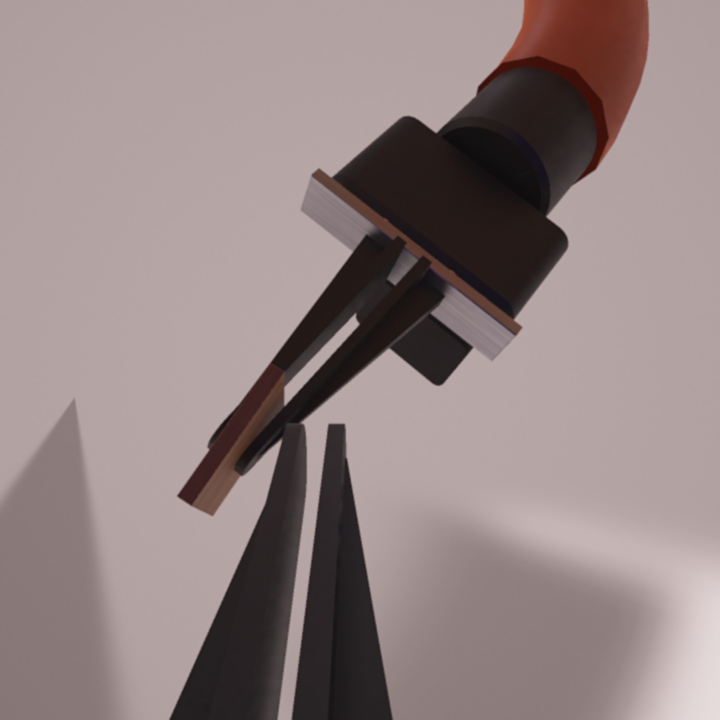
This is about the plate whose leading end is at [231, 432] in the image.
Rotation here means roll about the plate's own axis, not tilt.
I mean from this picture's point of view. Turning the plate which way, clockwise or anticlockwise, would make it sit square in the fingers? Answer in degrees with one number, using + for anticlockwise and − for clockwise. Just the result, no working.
-6
